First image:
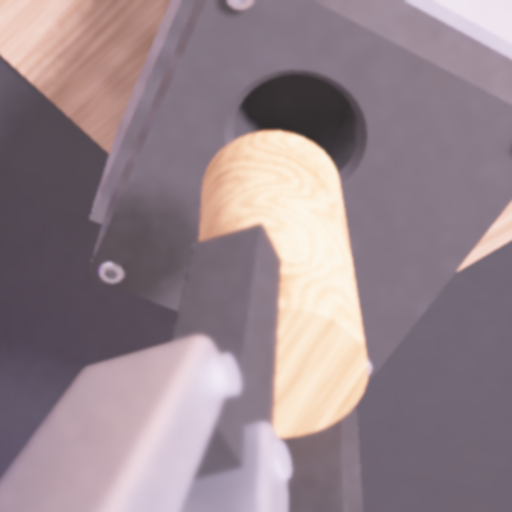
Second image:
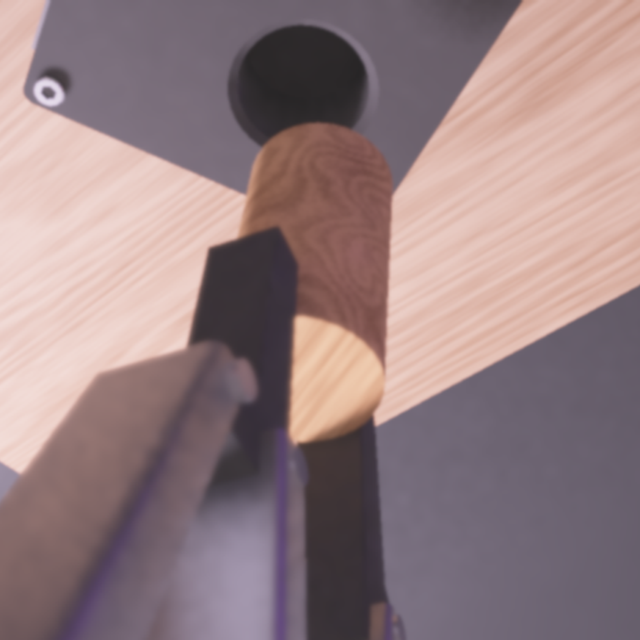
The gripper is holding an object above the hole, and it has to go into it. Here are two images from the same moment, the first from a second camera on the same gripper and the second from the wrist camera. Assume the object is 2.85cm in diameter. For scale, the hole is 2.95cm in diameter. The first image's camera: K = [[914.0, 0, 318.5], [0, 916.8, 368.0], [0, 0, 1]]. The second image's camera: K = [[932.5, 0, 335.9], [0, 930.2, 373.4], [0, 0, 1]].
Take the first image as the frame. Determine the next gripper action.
Tilt the object's back end 4° to the left, pivoting on its tip. Shift the object 4.8 mm to the right and 4.1 mm further from the camera. Then guide it straight in.
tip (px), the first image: (271, 194)
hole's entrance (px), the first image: (296, 137)
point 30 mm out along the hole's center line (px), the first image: (293, 210)
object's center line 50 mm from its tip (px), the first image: (279, 355)
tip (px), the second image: (322, 186)
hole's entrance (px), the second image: (303, 93)
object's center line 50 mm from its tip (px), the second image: (298, 360)
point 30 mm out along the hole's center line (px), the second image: (299, 165)
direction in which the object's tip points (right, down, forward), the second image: [0.07, -0.71, 0.70]
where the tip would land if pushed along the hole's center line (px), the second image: (323, 111)
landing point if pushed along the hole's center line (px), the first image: (276, 120)
